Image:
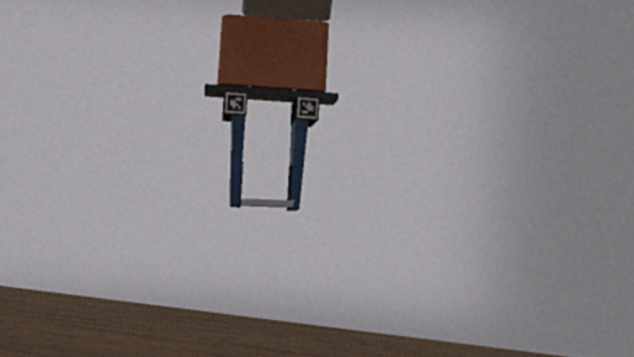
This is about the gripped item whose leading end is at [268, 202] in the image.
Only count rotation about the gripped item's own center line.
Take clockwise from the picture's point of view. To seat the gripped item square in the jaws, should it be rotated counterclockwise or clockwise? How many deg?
clockwise, 2°
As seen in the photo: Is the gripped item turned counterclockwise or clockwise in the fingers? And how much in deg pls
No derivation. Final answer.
counterclockwise, 2°
